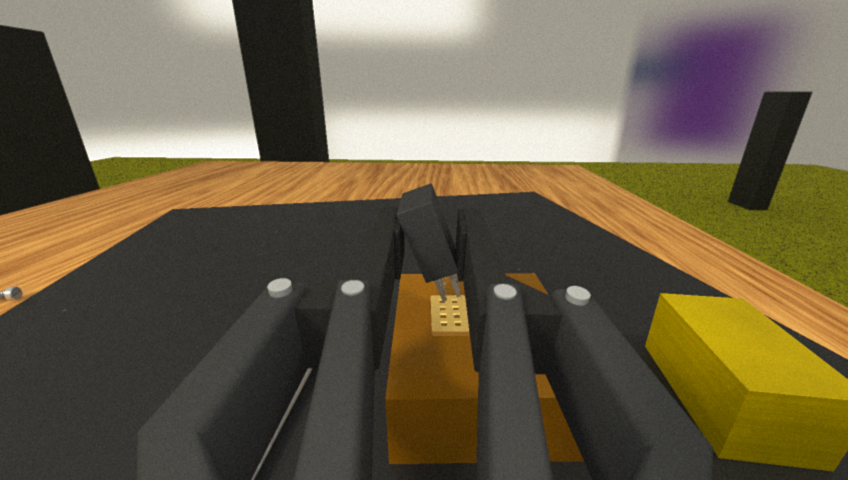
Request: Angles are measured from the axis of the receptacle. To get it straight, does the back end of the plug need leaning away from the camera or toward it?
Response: Away from the camera
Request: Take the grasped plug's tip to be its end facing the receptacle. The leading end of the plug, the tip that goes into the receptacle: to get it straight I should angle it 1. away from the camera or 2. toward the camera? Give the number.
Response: 2
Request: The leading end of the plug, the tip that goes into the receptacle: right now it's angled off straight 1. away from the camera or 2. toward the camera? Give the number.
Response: 1
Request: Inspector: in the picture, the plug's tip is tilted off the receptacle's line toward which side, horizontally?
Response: Right
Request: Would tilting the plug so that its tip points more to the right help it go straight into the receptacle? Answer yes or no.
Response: no
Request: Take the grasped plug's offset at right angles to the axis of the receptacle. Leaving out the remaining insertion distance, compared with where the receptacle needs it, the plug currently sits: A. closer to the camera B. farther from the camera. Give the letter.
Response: A
